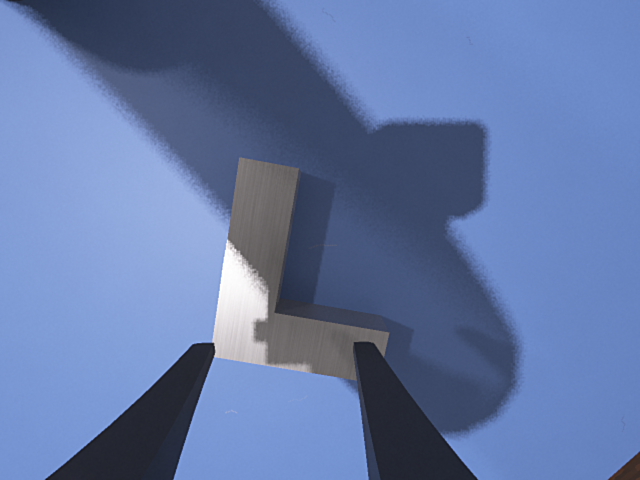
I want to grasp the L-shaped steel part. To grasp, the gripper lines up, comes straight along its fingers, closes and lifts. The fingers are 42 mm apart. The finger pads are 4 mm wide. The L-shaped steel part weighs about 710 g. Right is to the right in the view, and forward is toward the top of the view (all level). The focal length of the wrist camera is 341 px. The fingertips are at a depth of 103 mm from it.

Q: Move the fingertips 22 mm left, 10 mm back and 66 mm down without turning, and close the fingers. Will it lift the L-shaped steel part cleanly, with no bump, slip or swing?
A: No.
